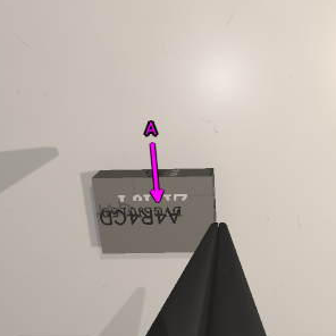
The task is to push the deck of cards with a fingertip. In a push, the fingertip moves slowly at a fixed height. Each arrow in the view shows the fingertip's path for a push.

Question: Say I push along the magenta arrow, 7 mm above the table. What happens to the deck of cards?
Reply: It slides along with almost no turn.
